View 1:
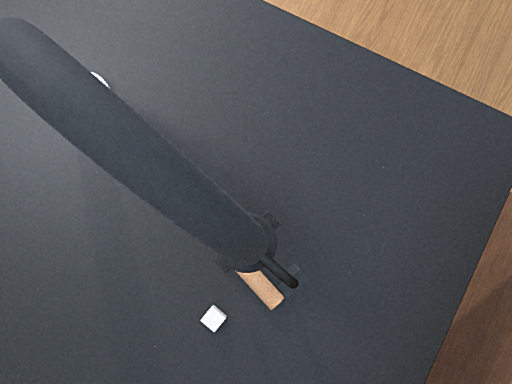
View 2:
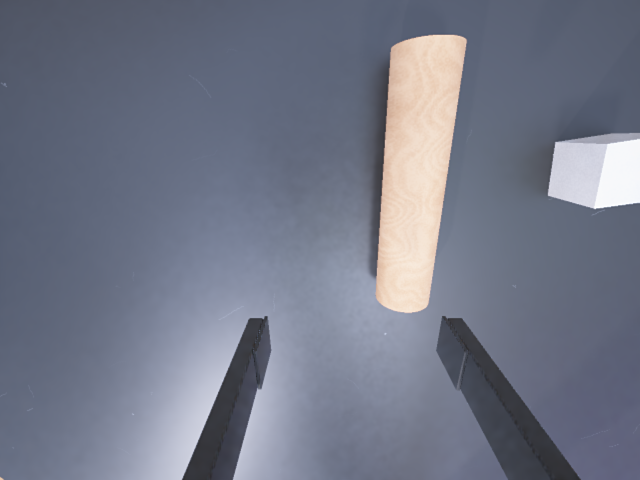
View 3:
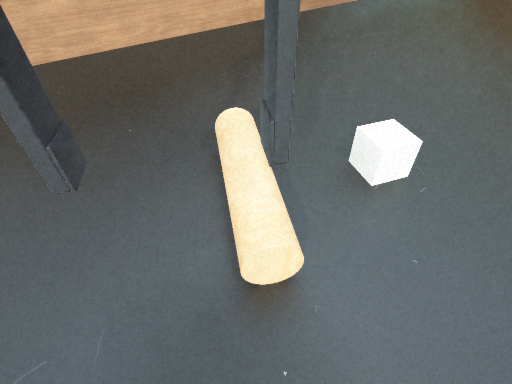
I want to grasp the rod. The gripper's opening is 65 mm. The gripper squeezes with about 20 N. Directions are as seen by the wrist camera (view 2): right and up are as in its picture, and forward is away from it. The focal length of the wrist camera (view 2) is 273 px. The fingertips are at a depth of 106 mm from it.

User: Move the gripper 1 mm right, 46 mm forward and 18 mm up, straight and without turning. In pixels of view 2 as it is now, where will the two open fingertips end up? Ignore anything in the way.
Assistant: [286, 273] and [404, 272]

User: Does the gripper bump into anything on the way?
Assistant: Yes.
